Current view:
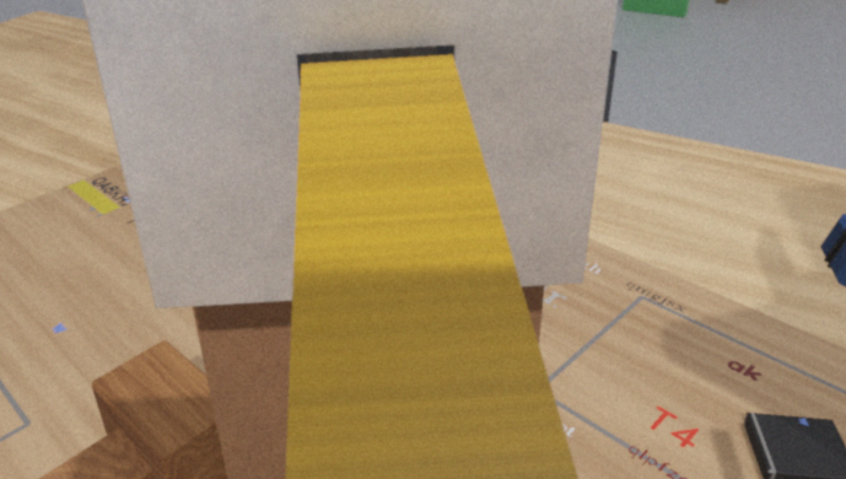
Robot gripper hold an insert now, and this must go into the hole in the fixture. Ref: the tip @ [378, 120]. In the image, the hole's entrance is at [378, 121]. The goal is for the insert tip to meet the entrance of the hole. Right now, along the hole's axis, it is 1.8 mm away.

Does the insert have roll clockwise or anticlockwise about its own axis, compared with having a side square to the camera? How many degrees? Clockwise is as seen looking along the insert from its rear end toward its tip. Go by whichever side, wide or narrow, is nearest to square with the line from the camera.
Clockwise, 4 deg

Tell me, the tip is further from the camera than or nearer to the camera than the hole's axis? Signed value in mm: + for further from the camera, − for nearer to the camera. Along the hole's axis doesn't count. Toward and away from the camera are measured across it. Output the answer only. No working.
-1

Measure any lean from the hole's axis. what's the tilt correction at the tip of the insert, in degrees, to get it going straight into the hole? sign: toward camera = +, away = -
-8°

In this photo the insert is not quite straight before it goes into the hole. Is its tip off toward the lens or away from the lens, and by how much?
Toward the lens, 8°
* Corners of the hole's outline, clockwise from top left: [296, 54], [455, 44], [453, 182], [309, 191]
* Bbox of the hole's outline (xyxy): [296, 44, 455, 191]
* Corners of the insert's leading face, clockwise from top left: [306, 65], [446, 57], [443, 169], [318, 176]
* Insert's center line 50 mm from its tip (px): [406, 359]
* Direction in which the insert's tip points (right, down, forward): [-0.04, -0.62, 0.79]
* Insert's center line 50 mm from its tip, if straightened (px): [403, 313]
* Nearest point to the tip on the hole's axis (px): [379, 126]
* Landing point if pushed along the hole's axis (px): [378, 115]
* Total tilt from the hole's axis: 8 deg
